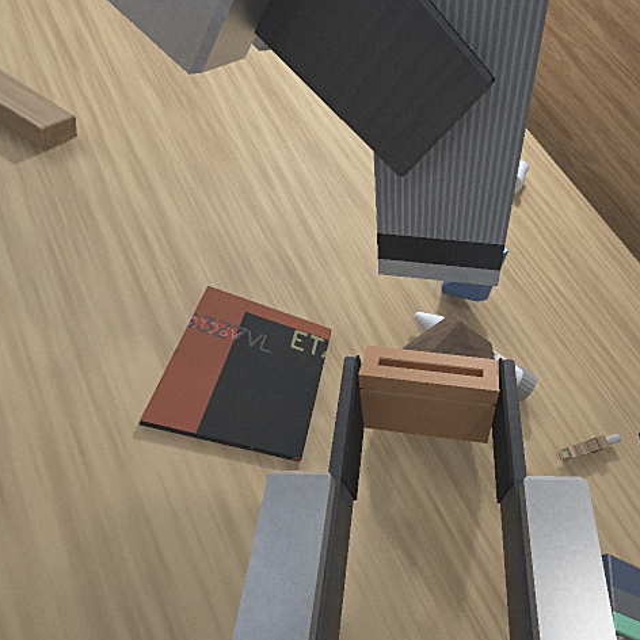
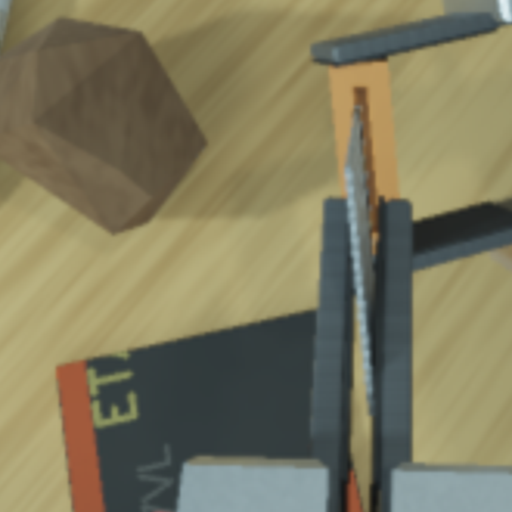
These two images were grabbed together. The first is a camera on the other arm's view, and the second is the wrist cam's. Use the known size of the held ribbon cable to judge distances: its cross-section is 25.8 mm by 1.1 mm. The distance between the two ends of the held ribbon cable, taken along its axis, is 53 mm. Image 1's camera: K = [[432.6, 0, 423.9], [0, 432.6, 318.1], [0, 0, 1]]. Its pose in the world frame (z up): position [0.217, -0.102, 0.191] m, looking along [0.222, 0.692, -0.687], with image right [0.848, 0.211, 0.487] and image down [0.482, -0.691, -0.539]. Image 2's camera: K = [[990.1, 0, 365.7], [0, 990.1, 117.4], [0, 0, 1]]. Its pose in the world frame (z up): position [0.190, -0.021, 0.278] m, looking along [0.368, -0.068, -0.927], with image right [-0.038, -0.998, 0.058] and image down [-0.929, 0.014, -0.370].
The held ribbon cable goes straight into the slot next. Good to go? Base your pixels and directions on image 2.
Yes. It's lined up and straight, so guide it straight in.
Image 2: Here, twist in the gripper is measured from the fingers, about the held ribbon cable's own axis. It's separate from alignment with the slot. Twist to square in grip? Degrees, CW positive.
+7°
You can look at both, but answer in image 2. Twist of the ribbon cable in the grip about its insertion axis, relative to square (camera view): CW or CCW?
CCW
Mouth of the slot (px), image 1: (430, 367)
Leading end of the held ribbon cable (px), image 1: (437, 278)
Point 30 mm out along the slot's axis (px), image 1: (436, 270)
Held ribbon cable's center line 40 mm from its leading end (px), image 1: (451, 68)
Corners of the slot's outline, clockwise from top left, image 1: (379, 357), (482, 369), (482, 376), (377, 364)
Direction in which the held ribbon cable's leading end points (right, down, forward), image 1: [-0.03, 0.76, 0.65]
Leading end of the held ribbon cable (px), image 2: (365, 188)
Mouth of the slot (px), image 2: (367, 160)
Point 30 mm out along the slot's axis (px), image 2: (366, 194)
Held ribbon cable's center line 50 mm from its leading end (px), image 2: (360, 283)
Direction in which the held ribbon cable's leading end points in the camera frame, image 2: [0.01, -0.12, 0.99]
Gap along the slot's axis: 28 mm
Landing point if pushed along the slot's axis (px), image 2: (366, 158)
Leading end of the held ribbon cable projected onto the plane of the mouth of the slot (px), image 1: (432, 366)
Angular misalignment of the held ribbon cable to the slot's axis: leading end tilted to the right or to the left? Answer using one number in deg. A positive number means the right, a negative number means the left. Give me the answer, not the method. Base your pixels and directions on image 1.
0
